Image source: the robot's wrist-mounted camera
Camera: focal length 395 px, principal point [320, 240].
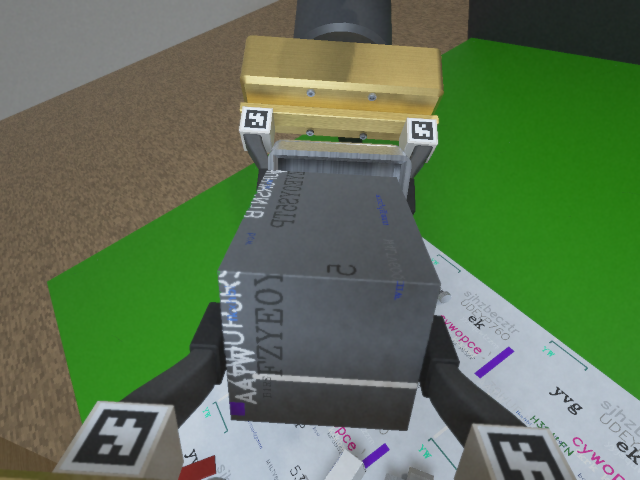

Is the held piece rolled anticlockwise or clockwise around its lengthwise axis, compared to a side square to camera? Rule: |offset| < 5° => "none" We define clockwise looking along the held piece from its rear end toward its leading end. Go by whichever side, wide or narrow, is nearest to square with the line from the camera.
none
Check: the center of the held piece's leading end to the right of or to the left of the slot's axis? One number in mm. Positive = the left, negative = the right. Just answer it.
4.2
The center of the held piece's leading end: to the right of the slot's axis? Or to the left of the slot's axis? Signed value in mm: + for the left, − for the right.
4.2
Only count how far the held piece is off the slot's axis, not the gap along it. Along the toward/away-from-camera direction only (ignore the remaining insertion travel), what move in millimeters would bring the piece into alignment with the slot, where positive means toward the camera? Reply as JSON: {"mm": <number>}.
{"mm": 1.5}
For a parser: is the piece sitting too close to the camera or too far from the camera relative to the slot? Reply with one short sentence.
It is too far from the camera.
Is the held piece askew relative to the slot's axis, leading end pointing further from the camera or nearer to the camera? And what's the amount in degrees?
2° nearer
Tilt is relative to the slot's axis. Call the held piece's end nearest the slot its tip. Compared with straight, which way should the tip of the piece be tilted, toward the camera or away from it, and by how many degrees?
Away from the camera, 2°
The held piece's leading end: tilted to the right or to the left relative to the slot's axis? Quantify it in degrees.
2° right
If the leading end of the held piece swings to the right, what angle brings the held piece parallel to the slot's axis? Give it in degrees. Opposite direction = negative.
-2
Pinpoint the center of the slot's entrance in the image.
[335, 219]
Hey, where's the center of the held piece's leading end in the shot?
[328, 231]
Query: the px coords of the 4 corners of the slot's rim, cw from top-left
[277, 159], [402, 164], [386, 272], [277, 267]
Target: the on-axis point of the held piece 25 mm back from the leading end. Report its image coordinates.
[327, 257]
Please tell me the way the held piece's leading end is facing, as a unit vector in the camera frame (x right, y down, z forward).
[0.03, -0.47, 0.88]
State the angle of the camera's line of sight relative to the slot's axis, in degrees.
23
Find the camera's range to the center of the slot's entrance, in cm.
20.0 cm
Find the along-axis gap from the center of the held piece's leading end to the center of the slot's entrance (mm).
10.2
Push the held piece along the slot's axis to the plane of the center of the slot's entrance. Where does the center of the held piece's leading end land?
[327, 222]
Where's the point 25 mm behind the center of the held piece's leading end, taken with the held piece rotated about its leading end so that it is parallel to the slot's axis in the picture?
[329, 255]
